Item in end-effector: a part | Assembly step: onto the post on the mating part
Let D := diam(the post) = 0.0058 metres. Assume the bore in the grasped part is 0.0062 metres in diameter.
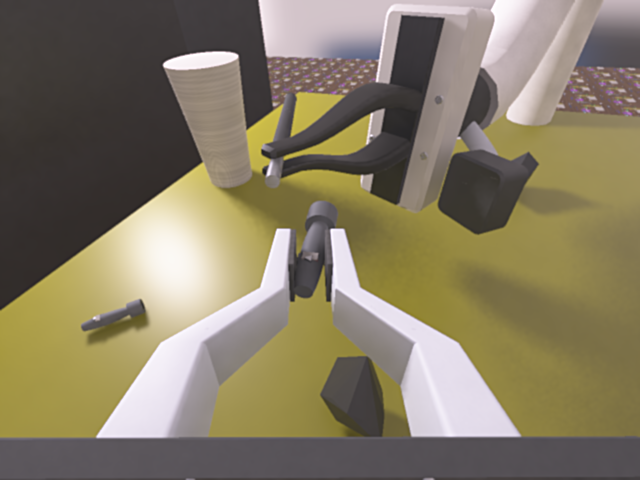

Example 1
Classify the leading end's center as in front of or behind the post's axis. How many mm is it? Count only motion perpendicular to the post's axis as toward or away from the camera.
8 mm behind
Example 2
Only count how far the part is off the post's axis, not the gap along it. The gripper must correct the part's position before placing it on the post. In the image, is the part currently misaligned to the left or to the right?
To the right
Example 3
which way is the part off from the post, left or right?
right
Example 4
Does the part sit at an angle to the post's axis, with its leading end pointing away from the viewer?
no
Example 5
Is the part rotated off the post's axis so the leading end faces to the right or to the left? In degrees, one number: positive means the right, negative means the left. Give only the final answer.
9.7
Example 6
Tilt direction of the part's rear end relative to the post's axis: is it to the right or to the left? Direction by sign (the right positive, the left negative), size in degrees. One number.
-9.7
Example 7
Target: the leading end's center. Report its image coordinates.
[323, 212]
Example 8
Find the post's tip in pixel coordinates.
[272, 181]
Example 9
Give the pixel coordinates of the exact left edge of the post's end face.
[265, 180]
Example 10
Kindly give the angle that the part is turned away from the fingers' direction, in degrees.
11.3
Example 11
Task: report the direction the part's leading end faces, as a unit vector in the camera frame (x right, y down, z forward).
[0.17, -0.65, 0.74]
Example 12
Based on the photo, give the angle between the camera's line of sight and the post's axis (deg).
26.8
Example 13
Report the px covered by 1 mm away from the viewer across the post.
2.3
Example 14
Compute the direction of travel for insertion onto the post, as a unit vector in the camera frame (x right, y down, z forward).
[-0.01, -0.59, 0.80]
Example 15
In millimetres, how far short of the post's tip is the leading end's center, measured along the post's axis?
7 mm
